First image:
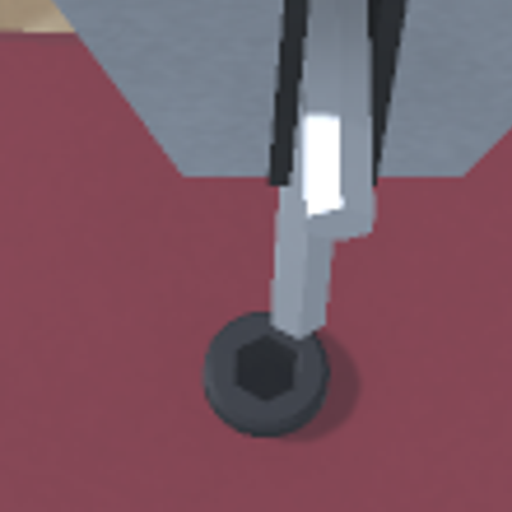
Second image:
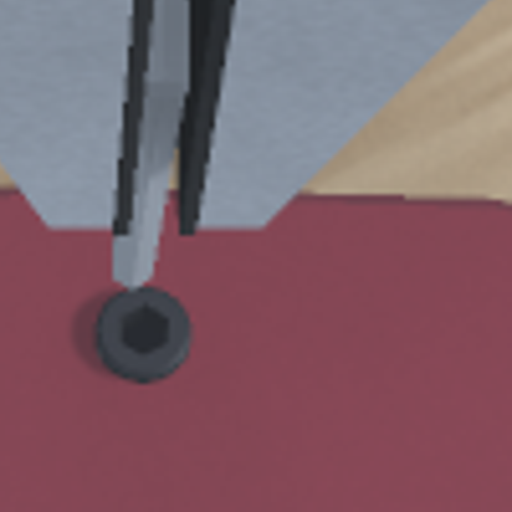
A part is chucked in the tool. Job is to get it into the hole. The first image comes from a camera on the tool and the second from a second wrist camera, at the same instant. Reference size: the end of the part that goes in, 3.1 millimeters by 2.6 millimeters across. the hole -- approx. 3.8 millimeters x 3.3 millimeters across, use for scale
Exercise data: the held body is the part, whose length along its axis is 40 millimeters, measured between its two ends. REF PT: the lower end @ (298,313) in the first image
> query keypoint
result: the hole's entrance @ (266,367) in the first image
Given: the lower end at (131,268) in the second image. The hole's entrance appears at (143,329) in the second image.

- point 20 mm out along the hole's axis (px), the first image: (280,235)
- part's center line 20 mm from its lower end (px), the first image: (313,133)
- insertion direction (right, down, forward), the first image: [0.00, 0.34, 0.94]
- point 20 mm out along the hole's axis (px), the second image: (157,222)
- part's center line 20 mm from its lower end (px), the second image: (146,173)
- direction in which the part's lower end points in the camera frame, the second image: [0.00, 0.27, 0.96]
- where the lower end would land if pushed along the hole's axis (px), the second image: (125,321)
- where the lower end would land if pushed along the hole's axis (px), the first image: (290,378)
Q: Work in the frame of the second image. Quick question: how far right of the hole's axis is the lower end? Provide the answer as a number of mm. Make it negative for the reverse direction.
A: -1.3
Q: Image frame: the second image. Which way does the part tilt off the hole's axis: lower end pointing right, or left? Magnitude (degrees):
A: left, 0.8 deg
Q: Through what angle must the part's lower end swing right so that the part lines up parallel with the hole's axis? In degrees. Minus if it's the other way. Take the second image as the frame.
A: +0.8
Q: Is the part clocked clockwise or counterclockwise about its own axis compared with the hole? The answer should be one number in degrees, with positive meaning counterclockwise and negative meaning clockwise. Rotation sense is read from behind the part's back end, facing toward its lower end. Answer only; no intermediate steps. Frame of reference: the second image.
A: +1.8
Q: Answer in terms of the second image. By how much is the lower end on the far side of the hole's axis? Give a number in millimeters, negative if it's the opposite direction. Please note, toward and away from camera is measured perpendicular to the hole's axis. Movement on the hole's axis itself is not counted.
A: +0.4
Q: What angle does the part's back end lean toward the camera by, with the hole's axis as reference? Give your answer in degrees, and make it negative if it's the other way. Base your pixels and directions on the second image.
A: +4.5
